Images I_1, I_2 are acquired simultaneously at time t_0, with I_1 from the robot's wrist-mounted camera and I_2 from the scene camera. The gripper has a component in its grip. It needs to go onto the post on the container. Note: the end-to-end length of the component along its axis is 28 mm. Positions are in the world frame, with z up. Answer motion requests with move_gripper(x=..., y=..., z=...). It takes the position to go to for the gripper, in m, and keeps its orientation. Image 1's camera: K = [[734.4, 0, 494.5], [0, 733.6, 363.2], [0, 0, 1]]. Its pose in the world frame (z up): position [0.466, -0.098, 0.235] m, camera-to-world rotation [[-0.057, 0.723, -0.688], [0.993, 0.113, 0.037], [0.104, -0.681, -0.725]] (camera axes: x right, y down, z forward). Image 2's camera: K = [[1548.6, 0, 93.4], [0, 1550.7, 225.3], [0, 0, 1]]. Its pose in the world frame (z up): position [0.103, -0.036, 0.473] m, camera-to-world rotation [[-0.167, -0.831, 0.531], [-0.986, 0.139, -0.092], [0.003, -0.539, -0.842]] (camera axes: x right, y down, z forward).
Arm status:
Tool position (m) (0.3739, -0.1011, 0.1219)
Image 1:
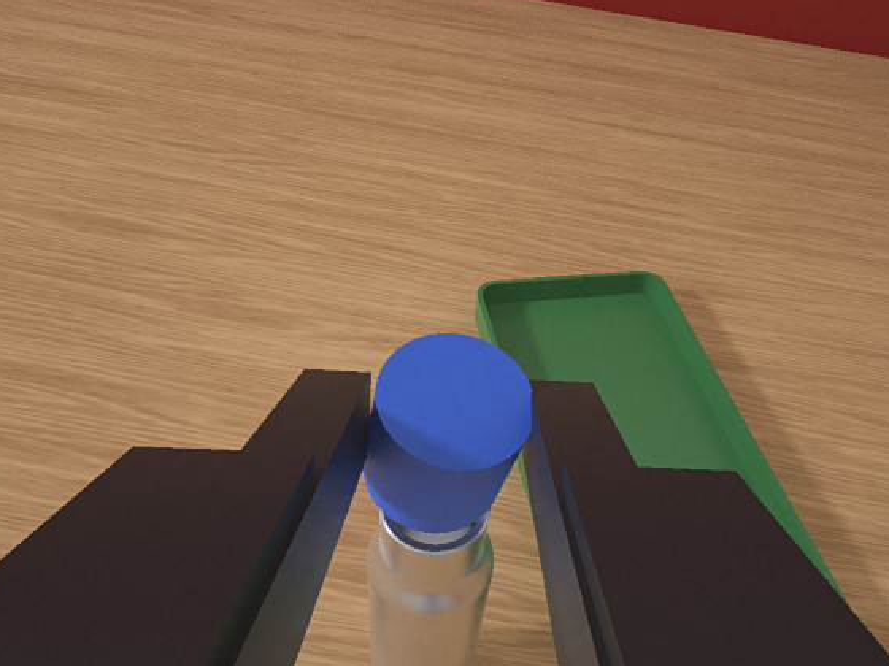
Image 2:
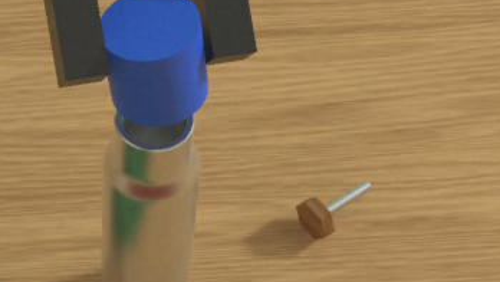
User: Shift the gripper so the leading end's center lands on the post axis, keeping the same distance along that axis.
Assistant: move_gripper(x=0.3739, y=-0.1000, z=0.1219)
